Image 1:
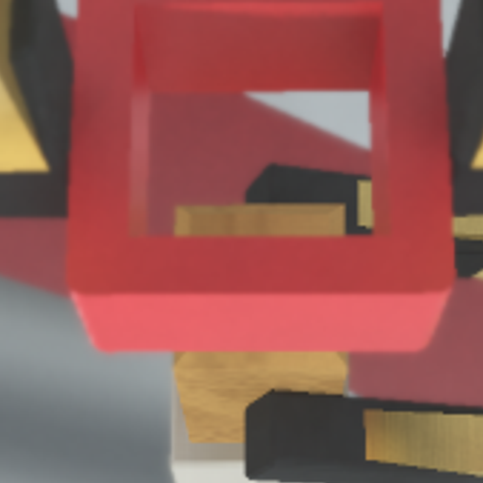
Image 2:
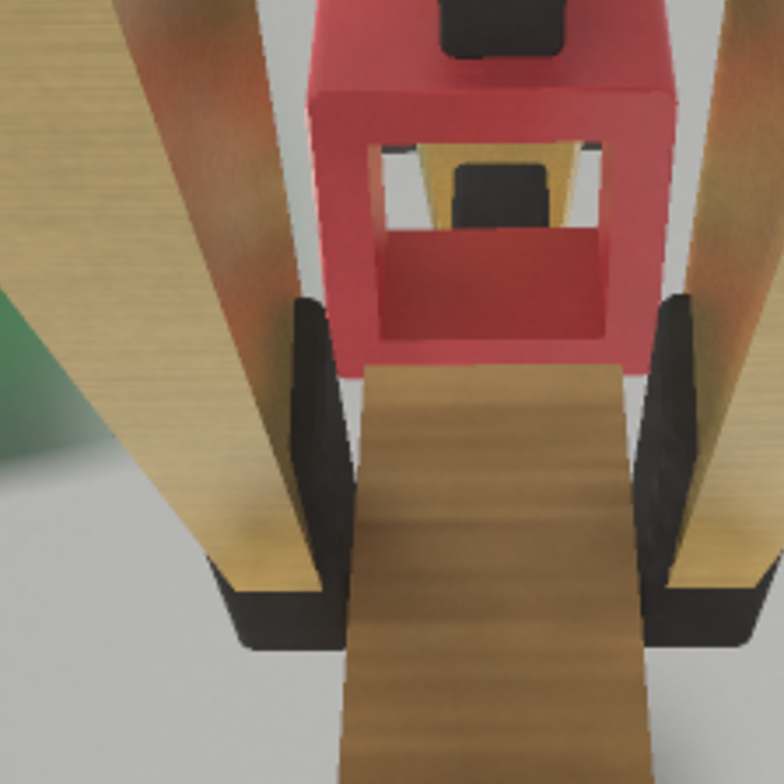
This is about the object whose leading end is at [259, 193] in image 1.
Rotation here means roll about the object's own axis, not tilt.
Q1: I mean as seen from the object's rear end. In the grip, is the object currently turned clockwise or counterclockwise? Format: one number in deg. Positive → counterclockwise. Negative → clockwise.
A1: 0
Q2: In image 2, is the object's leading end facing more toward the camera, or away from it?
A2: Toward
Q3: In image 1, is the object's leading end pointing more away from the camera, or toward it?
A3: Away
